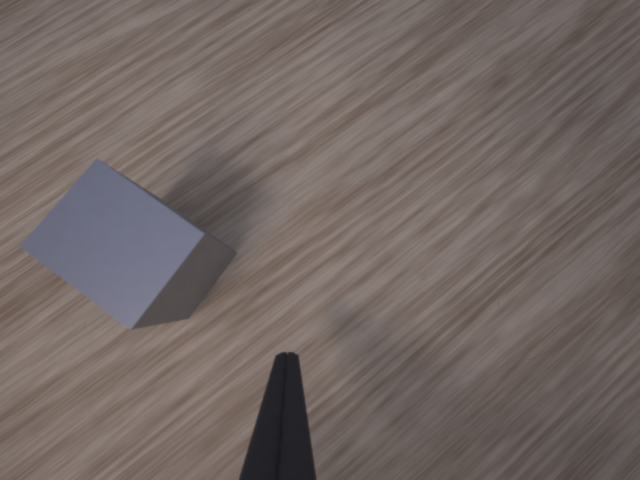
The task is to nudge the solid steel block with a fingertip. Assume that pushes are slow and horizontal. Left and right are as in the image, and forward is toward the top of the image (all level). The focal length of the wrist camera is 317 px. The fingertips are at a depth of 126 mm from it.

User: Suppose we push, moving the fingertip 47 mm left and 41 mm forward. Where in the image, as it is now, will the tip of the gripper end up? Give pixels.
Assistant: [176, 255]

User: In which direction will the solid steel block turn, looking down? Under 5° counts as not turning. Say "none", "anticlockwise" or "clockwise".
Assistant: anticlockwise

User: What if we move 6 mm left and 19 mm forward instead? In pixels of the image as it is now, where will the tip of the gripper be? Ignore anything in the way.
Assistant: [272, 309]

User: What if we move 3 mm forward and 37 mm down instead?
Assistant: [293, 337]

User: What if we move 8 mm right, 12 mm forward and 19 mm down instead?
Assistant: [307, 323]

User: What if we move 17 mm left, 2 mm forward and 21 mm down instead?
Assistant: [253, 344]

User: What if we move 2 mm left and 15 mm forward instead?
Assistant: [283, 320]

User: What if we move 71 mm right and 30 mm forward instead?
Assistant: [459, 282]
